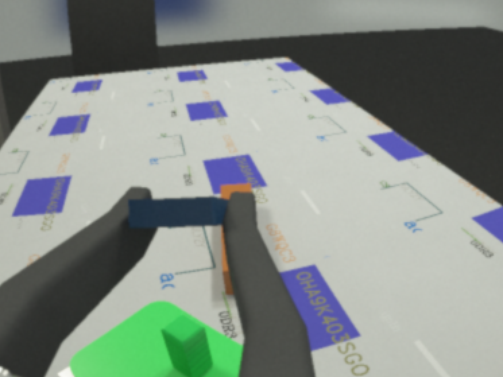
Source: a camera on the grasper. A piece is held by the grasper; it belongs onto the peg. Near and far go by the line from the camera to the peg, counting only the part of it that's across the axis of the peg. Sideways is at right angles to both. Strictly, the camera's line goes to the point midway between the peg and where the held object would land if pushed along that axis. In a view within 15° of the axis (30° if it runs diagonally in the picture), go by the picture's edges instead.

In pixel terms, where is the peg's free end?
(182, 327)
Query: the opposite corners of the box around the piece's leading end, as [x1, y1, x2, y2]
[127, 224, 233, 228]
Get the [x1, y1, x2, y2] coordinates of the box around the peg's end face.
[163, 313, 201, 341]
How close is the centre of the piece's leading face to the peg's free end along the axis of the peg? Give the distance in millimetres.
47.2 mm
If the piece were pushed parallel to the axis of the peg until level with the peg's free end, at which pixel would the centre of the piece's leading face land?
(202, 323)
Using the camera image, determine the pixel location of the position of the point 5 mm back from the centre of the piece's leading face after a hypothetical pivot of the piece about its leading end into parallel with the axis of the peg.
(181, 214)
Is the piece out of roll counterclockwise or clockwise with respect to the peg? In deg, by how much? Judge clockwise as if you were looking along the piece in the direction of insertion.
Counterclockwise, 32°
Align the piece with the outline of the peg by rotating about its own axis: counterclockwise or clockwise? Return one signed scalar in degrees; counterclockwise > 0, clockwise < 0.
-32
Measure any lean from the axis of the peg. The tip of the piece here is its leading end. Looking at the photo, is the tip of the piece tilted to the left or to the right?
To the left.
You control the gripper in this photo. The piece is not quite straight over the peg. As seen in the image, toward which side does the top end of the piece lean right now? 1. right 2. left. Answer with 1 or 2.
1
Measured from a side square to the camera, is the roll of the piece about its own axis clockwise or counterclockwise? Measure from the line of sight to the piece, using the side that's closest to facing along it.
Clockwise
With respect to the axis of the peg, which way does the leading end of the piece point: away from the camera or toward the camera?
Toward
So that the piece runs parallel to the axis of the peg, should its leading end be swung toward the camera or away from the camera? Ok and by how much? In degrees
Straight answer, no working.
Away, 34°
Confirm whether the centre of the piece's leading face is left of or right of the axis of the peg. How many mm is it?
Right, 8.1 mm
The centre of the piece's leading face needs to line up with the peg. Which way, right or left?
Left
